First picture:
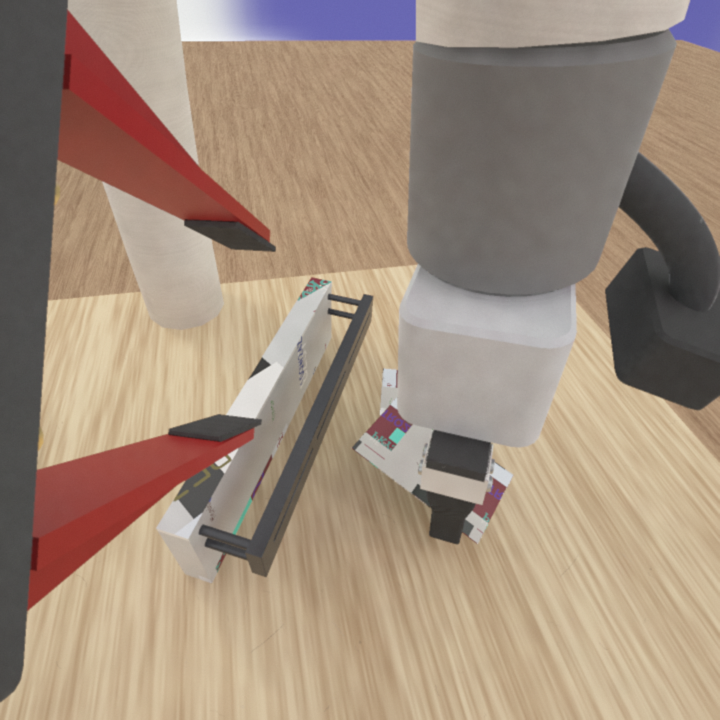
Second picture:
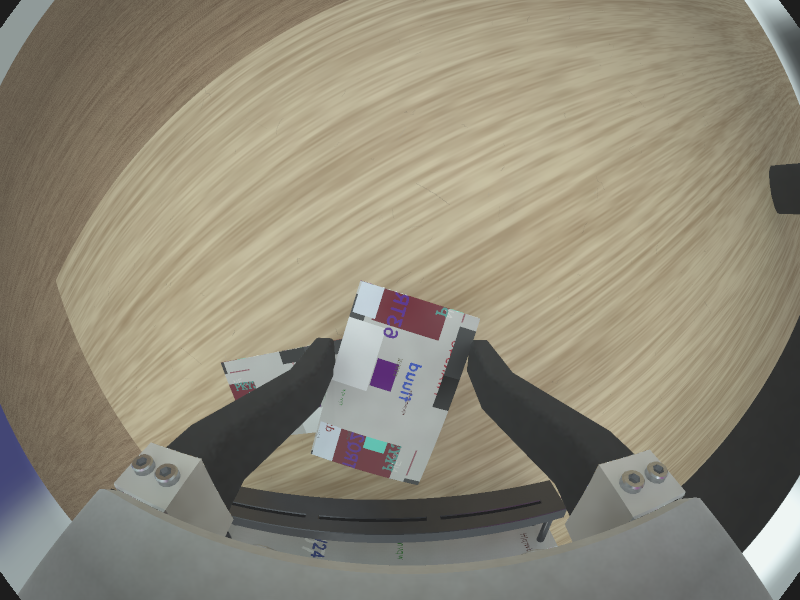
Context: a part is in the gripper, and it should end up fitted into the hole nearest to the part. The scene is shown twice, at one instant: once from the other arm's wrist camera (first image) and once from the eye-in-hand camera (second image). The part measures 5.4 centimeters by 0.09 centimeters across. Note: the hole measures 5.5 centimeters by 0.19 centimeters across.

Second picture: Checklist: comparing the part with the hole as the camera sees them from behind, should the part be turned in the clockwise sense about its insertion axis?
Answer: No

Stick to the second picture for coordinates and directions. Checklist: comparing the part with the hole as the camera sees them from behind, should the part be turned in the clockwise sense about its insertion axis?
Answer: No

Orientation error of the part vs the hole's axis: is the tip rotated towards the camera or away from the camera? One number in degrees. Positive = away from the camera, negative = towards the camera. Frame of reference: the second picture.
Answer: -6.0

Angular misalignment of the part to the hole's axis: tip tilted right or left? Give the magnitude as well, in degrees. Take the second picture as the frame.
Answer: Left, 20.8°

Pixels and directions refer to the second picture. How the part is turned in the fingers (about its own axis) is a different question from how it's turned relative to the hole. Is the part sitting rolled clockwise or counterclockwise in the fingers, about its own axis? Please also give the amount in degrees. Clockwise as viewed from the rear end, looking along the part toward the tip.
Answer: Counterclockwise, 0.6°

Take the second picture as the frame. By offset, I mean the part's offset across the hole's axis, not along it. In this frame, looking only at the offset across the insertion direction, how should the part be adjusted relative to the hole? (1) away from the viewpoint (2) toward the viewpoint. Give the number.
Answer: 2

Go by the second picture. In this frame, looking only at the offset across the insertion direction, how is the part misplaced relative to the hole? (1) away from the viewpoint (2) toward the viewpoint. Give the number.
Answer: 1
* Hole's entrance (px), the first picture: (332, 402)
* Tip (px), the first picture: (376, 420)
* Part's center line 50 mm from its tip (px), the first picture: (443, 468)
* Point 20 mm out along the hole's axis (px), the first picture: (363, 410)
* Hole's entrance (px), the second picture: (371, 520)
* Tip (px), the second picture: (364, 471)
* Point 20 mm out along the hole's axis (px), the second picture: (368, 495)
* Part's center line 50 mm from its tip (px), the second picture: (395, 378)
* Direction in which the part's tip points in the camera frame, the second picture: [-0.30, 0.95, 0.00]
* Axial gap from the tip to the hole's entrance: 28.6 mm
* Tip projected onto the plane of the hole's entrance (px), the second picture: (369, 508)
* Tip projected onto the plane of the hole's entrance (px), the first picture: (333, 408)
